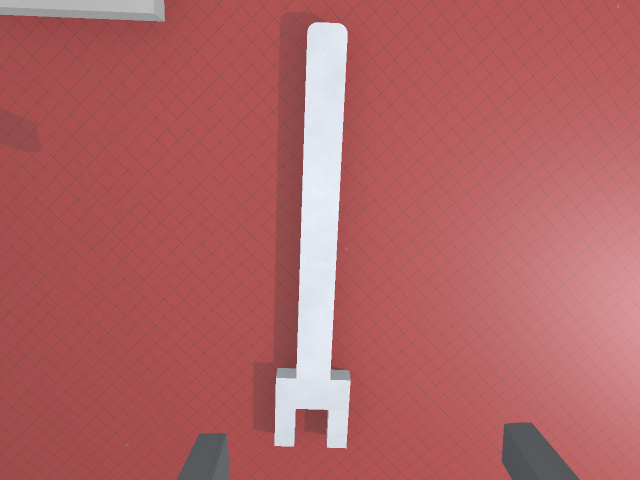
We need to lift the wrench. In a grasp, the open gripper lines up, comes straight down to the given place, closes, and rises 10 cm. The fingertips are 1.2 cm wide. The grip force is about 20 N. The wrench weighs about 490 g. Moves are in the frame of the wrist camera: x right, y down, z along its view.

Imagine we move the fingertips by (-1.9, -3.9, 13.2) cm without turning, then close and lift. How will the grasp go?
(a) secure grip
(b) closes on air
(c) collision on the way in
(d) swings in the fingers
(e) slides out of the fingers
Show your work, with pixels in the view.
Open fingertips: (242, 271) and (372, 267)
Their height above the table: 0.6 cm
Way in: clear.
The fingers overlap it by 0.5 cm from their tips.
Width at the pads: 2.0 cm
Once gripped, the pads press on it head-on.
Weight: about 490 g
Center of mass: (317, 274), 0.3 cm horizontally from the middle of where it's gripped
The pads can hold that.
Answer: a

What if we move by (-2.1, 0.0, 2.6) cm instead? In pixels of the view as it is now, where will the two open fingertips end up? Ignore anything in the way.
(181, 413) and (405, 406)
